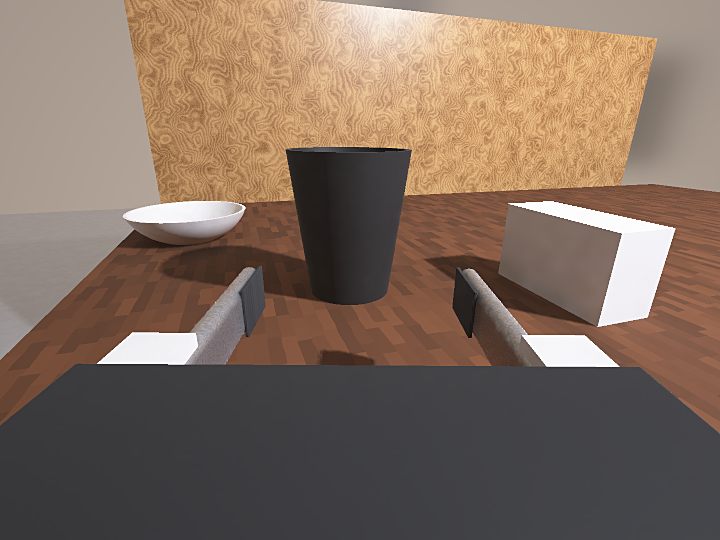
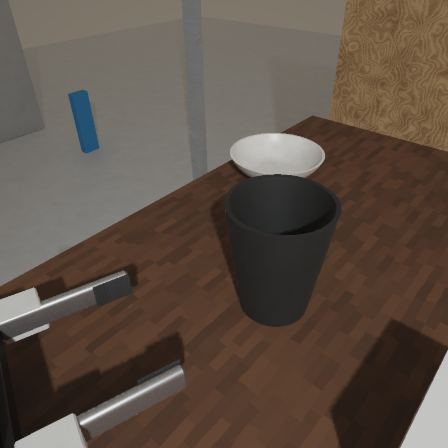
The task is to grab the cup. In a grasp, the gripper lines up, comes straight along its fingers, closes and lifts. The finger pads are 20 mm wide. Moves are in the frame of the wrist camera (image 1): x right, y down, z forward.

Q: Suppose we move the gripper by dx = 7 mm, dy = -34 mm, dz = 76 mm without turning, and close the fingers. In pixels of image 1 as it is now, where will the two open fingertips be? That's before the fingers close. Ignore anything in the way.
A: [304, 229] and [435, 230]

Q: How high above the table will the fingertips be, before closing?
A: 56 mm

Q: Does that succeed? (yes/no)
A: no
